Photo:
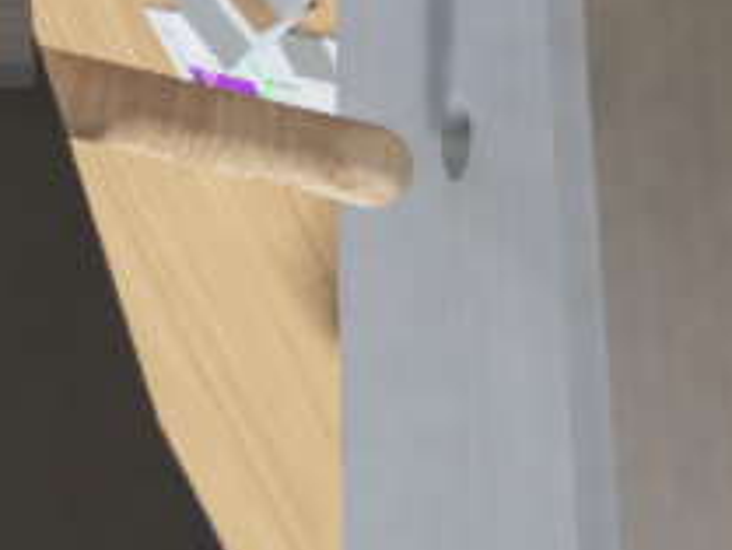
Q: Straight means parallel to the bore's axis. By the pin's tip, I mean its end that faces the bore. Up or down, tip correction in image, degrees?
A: Up 7°

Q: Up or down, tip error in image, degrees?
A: Down 7°

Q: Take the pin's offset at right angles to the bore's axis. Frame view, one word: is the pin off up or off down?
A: down

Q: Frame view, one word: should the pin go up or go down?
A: up

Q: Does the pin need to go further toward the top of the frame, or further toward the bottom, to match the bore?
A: Further toward the top

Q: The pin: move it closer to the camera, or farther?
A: Closer

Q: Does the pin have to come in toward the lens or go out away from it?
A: in

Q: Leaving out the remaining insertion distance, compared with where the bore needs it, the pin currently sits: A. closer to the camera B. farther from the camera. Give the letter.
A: B

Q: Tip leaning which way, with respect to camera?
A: Away from the camera.

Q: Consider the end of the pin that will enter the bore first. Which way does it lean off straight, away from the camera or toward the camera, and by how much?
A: Away from the camera, 6°
